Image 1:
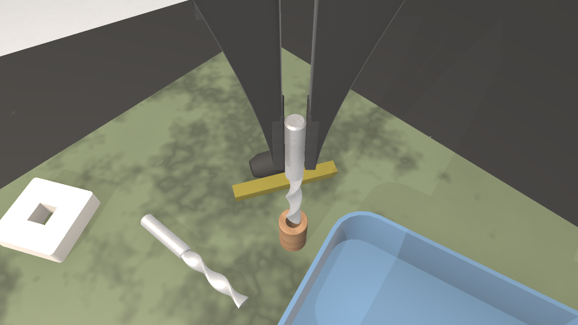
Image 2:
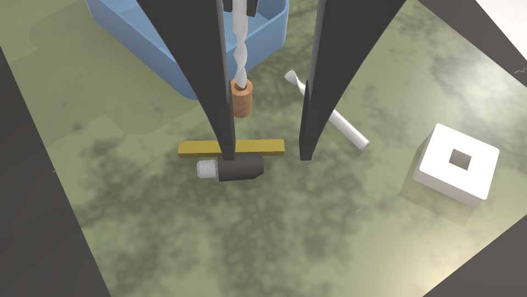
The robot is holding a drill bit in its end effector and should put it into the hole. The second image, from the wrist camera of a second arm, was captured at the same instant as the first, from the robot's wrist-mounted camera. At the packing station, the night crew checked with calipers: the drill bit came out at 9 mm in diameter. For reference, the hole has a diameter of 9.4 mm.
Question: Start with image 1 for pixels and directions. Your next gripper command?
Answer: It's lined up and straight, so slide it straight in.
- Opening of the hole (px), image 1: (293, 220)
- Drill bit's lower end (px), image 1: (293, 219)
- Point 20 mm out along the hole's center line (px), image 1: (293, 204)
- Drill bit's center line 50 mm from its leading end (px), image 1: (294, 172)
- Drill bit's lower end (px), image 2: (240, 84)
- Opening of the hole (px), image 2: (240, 86)
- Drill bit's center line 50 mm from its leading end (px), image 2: (240, 29)
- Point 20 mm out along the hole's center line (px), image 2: (240, 66)
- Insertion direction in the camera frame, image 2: [-0.04, 0.52, 0.85]
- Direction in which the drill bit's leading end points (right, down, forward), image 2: [-0.04, 0.52, 0.85]
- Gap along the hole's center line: 2 mm
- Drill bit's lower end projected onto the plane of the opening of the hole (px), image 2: (240, 86)
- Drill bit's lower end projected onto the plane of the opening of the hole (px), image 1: (293, 220)
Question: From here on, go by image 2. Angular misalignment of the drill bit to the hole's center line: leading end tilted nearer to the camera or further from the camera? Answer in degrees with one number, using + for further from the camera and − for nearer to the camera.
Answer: 0
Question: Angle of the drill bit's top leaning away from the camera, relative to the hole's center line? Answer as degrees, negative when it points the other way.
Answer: 0
